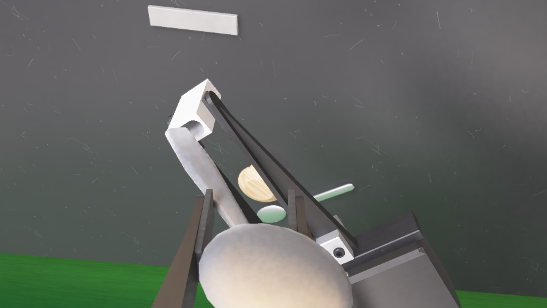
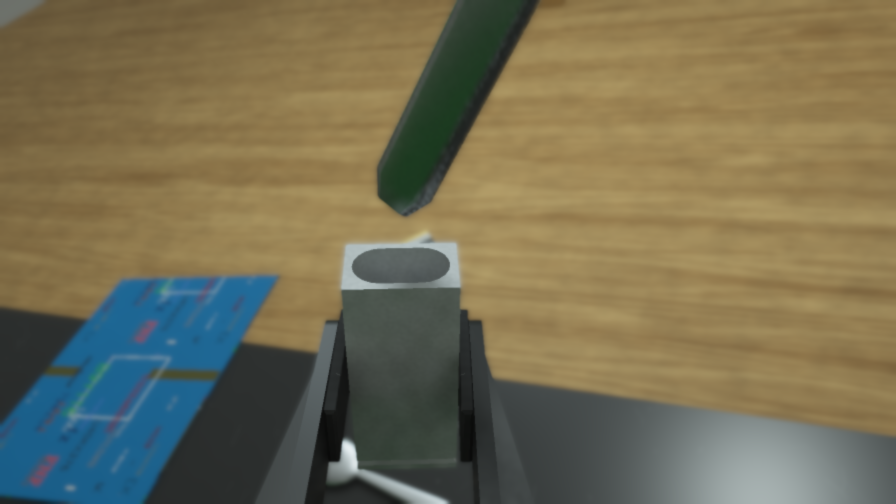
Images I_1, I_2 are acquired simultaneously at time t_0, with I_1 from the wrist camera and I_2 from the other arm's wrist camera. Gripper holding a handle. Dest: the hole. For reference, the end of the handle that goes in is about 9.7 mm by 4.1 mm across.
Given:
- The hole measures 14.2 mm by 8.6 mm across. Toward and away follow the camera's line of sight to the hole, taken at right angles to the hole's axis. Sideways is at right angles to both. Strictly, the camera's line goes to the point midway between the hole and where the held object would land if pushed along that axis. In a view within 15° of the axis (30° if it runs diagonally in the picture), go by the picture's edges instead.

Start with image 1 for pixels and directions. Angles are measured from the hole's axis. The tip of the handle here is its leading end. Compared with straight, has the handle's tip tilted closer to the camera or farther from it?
Farther from the camera.
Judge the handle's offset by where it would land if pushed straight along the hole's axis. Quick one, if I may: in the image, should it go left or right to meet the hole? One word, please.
right
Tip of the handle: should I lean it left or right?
Right.
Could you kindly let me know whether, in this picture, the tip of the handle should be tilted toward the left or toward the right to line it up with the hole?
The tip should be tilted toward the right.
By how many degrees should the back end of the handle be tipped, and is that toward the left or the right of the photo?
14°, toward the left.
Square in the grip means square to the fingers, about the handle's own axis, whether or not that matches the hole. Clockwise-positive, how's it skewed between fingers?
-2°
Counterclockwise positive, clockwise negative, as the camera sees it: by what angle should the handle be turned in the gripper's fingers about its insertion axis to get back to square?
-2°
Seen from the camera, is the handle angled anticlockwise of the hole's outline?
No
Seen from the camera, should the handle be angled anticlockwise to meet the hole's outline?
Yes
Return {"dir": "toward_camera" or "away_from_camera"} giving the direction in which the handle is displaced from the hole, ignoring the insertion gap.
{"dir": "toward_camera"}
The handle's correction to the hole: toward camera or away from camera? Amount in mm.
Away from camera, 2.4 mm.
